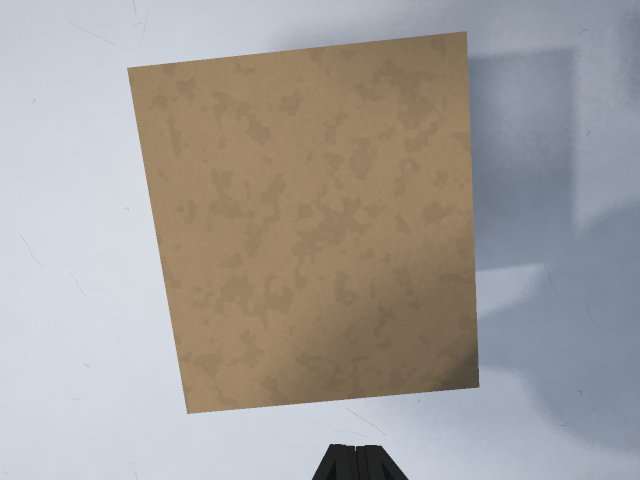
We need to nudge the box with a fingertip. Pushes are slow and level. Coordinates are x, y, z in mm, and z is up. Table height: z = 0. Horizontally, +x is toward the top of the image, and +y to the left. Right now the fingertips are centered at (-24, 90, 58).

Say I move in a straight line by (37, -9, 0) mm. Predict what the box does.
It slides, and turns counterclockwise by about 10° (seen from above).

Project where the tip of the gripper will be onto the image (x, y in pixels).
(397, 319)

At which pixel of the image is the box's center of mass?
(317, 211)
